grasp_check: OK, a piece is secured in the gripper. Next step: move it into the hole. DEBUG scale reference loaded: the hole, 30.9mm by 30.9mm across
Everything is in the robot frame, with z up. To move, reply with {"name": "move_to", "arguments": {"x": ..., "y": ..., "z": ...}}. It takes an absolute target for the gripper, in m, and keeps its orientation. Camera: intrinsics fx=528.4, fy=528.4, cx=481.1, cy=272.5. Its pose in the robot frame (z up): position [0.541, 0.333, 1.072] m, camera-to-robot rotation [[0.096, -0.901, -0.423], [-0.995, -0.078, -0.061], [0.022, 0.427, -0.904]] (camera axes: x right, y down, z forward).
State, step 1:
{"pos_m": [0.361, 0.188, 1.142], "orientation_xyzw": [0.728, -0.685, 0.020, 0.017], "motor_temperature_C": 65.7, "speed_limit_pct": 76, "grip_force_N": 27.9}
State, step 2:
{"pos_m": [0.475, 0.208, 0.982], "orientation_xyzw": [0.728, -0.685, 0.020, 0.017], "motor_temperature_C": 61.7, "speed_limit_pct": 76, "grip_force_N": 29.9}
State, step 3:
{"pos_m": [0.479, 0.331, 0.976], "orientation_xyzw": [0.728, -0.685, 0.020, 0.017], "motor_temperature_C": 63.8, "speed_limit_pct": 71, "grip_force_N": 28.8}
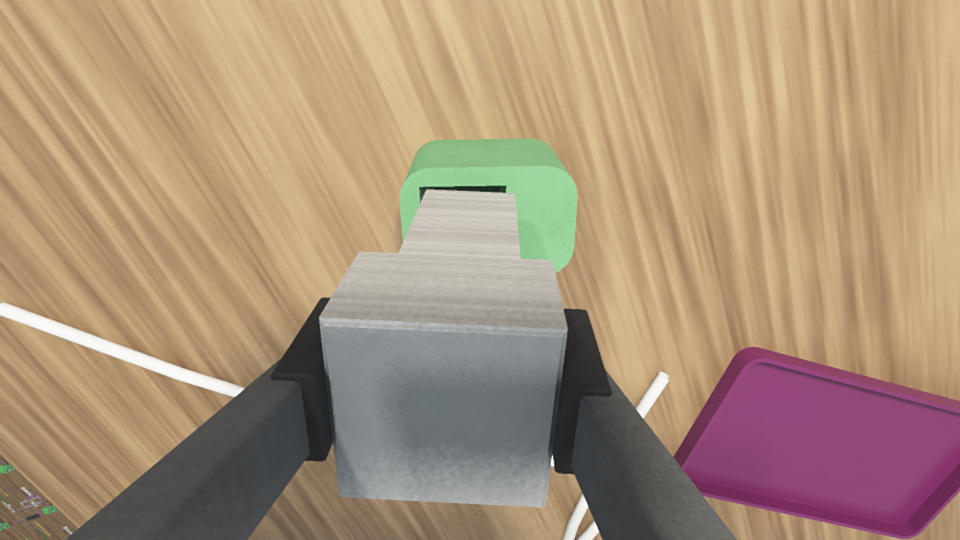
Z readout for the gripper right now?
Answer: 0.976

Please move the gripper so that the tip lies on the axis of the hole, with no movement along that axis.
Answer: {"name": "move_to", "arguments": {"x": 0.475, "y": 0.333, "z": 0.976}}

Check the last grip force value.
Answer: 28.8 N

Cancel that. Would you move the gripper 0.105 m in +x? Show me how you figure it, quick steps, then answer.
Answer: Now at [0.479, 0.331, 0.976]
Move by [0.105, 0.000, 0.000]
x: 0.479 + 0.105 = 0.584
y: 0.331 + 0.000 = 0.331
z: 0.976 + 0.000 = 0.976
Final answer: {"name": "move_to", "arguments": {"x": 0.584, "y": 0.331, "z": 0.976}}
